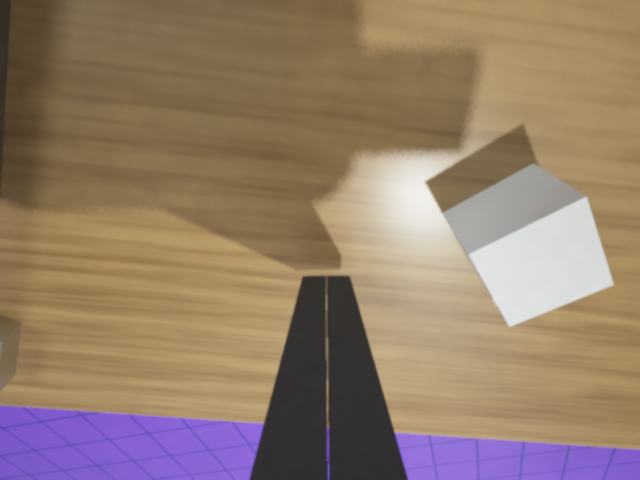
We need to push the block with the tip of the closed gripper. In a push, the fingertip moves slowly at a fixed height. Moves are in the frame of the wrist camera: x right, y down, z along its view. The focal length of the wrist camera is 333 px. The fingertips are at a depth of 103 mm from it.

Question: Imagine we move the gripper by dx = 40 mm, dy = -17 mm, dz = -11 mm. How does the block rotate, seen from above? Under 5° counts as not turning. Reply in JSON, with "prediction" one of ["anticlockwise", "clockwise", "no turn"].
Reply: {"prediction": "clockwise"}

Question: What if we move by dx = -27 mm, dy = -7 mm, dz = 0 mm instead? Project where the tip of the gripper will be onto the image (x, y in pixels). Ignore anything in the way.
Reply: (240, 257)
